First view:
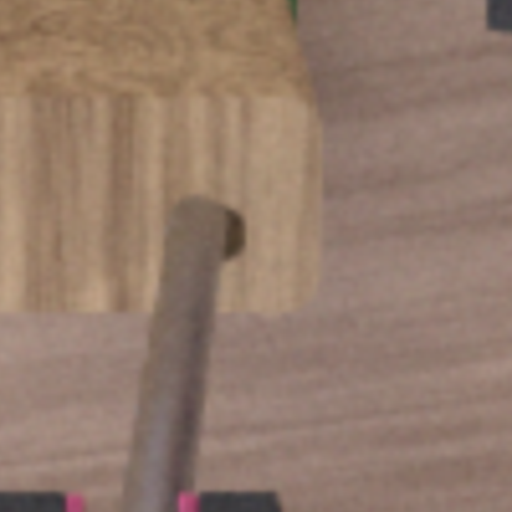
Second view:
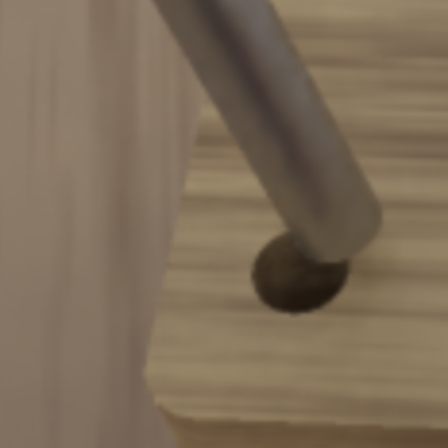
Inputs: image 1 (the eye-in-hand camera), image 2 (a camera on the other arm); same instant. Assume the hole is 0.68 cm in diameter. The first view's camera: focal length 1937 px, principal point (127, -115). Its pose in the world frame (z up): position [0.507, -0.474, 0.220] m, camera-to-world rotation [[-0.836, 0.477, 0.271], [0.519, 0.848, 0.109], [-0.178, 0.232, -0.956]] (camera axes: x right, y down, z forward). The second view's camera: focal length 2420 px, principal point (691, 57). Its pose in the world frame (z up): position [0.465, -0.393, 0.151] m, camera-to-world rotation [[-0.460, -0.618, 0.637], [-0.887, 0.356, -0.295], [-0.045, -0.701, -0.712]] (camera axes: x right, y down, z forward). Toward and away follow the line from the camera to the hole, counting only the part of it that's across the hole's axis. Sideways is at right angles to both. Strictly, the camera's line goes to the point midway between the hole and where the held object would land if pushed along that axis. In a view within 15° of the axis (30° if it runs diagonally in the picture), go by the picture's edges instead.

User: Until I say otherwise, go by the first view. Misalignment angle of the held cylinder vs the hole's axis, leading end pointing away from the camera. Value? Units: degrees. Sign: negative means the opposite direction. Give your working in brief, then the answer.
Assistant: If it were straight, the held cylinder would be seen about 23° from end-on
It's seen about 34° from end-on
Its back end leans 34 - 23 = 11° further from the camera, so its leading end points nearer to the camera
Answer: -11

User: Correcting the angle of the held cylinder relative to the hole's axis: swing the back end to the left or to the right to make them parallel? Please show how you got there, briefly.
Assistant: Leading end at (198, 215)
30 mm back along its center line: (172, 394)
If it were straight, that would be at (210, 344)
The difference has a component of 42.9 px to the left
At about 10.64 px/mm, that's 42.9 / 10.64 = 4.0 mm
Its back end leans asin(4.0 / 30) = 8° that way, so its leading end points to the right
Answer: right

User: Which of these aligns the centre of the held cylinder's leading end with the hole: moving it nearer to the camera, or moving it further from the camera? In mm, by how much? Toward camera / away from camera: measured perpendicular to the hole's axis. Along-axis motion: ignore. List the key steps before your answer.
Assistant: The first view: leading end at (198, 215), hole at (216, 234)
The second view: leading end at (343, 233), hole at (300, 270)
Let g be the gap along the axis, d the offset away from the first view's camera, and s the offset to the right in the first view
s ≈ -1.7 mm
In the first view it looks -2.2 mm out along the axis: 0.41 g + 0.91 d + 0.01 s = -2.2
In the second view it looks 3.6 mm across the axis (right is positive): -0.93 d - 0.37 s = 3.6
Solving: g = 1.8 mm, d = -3.2 mm
Answer: 3.2 mm further
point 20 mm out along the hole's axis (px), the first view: (224, 316)
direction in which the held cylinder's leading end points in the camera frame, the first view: [0.12, -0.41, 0.90]
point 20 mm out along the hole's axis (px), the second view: (239, 112)
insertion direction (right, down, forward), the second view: [0.06, 0.56, 0.82]
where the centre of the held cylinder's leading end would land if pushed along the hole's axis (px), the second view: (348, 246)
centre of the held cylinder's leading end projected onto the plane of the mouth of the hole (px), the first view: (198, 208)
